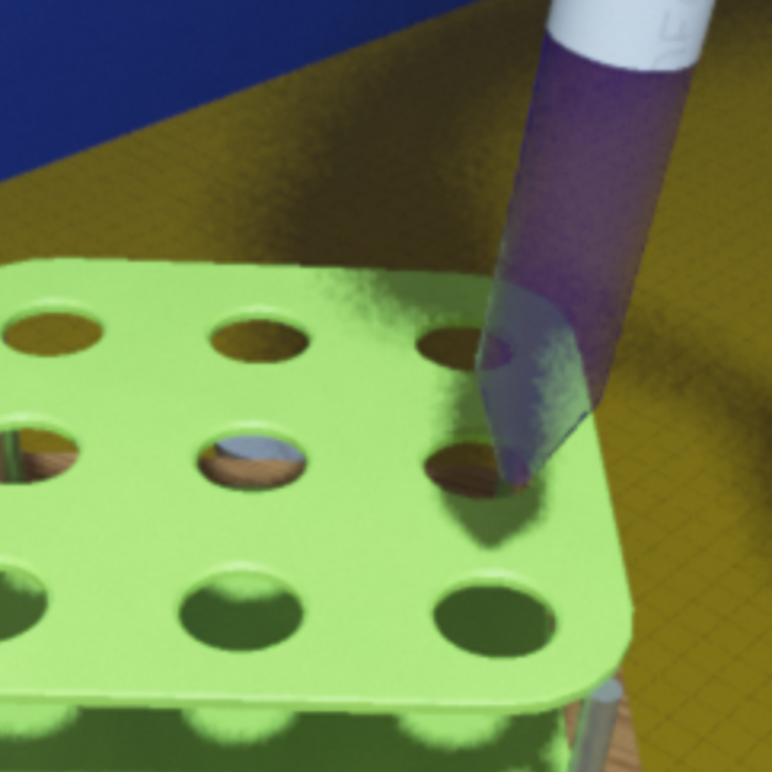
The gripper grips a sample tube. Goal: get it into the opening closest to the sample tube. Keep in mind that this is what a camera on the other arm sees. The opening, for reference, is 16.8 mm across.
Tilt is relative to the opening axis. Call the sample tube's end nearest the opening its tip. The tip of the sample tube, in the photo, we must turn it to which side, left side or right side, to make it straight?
right
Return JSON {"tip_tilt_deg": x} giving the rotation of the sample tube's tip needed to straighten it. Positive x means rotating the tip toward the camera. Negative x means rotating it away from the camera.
{"tip_tilt_deg": -2}
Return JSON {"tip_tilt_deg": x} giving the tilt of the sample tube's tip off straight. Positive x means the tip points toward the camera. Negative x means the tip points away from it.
{"tip_tilt_deg": 2}
